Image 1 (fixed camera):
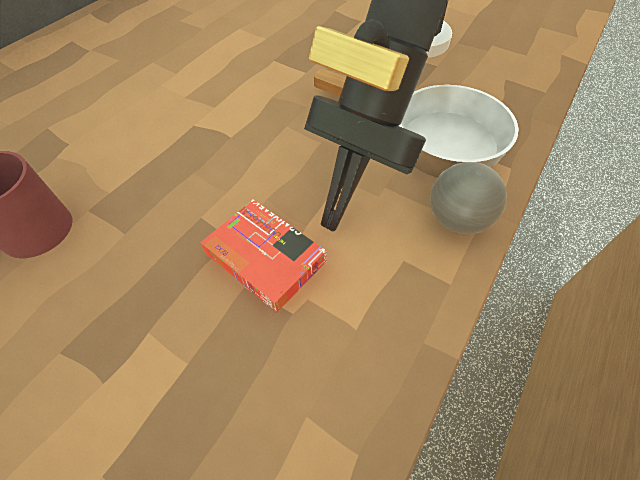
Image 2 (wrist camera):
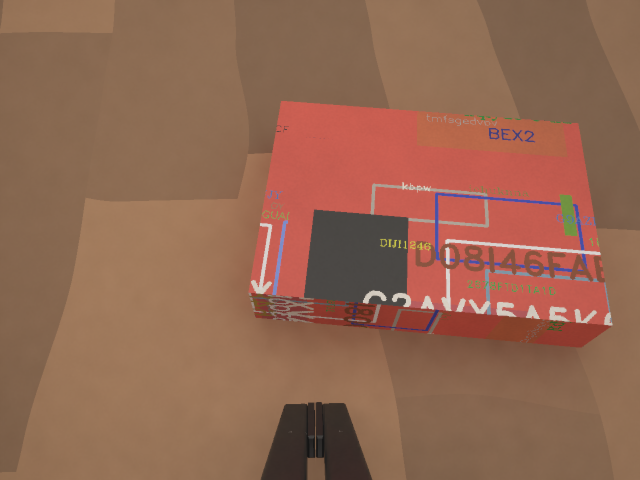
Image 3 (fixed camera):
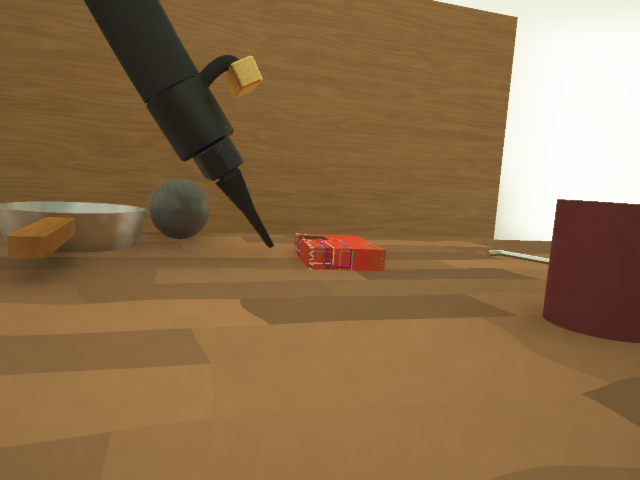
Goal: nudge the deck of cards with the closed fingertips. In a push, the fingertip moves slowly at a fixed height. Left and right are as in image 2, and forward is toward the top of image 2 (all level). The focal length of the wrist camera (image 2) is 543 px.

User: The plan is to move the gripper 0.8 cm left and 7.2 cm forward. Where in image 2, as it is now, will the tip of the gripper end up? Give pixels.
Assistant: (291, 184)

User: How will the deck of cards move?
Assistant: It slides, and turns clockwise by about 35° (seen from above).
